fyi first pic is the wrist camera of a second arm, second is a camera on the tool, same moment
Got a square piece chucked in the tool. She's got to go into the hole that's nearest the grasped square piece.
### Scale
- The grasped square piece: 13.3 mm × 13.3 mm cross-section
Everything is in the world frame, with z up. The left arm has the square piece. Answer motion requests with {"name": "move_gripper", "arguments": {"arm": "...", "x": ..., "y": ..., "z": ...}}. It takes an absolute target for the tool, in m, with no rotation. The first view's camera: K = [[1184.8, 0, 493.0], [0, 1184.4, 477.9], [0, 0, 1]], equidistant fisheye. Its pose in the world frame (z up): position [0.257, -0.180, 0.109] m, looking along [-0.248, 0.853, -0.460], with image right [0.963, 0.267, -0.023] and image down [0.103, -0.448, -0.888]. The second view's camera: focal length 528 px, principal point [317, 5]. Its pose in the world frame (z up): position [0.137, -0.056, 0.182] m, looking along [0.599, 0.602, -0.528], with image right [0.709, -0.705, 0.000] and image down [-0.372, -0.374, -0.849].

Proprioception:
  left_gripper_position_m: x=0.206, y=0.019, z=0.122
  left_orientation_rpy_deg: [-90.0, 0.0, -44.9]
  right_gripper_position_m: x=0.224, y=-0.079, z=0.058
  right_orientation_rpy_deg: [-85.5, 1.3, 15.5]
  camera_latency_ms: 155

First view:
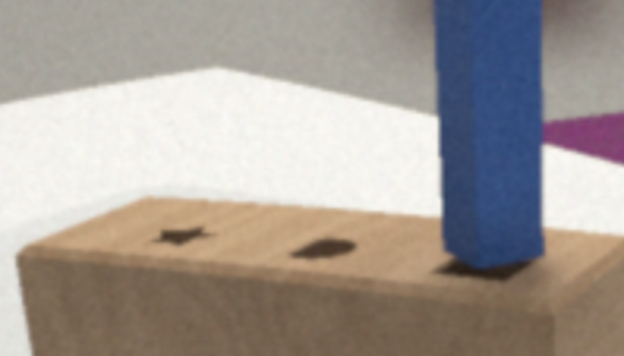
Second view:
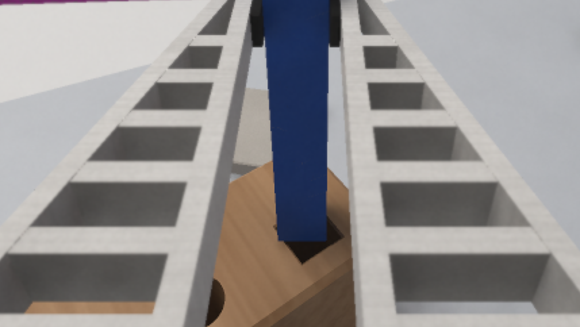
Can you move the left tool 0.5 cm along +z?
{"name": "move_gripper", "arguments": {"arm": "left", "x": 0.206, "y": 0.019, "z": 0.127}}
